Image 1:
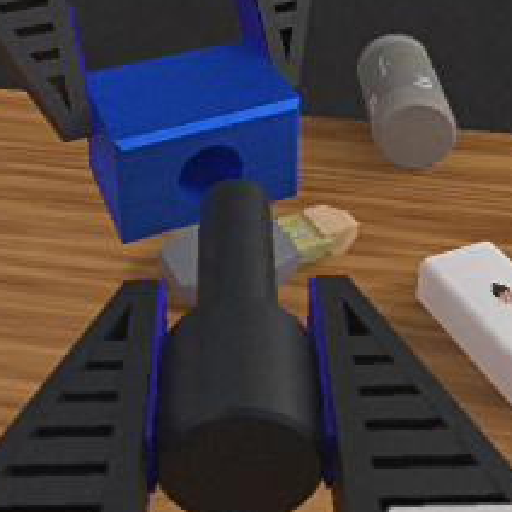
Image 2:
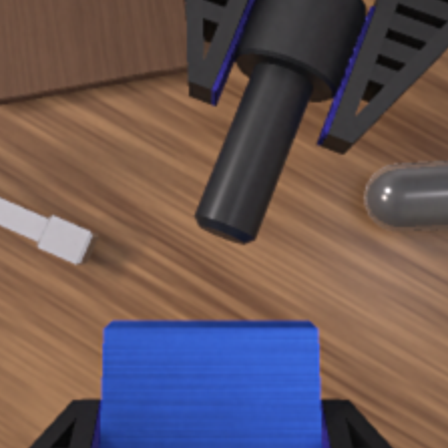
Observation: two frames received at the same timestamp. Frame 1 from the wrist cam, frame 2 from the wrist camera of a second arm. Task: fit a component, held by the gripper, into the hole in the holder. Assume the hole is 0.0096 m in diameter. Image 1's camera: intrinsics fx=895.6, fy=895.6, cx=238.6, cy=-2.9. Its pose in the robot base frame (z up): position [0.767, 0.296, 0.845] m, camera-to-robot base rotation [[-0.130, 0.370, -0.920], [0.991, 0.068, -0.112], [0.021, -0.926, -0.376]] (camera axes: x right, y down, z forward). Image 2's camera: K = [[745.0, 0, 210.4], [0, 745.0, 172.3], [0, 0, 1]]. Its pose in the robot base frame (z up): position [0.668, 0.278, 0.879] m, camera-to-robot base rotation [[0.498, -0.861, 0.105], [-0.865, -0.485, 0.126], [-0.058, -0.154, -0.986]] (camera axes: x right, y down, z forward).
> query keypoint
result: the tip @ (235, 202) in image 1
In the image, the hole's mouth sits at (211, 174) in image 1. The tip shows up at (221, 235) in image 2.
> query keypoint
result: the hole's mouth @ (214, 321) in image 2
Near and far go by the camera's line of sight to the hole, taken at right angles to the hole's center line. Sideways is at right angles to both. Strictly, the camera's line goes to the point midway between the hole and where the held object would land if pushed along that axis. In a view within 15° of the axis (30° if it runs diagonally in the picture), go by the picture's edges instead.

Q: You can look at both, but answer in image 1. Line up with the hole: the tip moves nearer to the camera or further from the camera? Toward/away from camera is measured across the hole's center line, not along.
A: Further
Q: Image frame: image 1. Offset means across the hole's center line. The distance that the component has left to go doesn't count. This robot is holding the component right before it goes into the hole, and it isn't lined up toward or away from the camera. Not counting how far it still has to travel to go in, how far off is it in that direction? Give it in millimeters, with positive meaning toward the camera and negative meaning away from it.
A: +4 mm
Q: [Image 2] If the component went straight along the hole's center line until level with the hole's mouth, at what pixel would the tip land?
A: (222, 321)
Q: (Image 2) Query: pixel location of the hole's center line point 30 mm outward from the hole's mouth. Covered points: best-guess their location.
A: (214, 112)
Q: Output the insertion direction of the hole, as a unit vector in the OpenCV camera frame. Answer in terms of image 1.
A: [-0.38, -0.41, 0.83]
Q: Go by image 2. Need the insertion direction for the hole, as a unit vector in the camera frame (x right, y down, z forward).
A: [0.00, 0.98, -0.21]
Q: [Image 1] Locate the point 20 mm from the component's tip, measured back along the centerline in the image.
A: (237, 322)
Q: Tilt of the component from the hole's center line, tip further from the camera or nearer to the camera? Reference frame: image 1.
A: Further
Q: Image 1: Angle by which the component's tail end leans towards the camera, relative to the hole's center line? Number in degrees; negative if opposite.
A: 10
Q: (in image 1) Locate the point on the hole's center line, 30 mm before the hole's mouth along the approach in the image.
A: (307, 328)
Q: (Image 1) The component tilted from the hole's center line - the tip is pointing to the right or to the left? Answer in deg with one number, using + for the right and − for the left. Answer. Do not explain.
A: 19
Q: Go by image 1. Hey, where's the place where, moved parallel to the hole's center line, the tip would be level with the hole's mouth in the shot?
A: (203, 152)
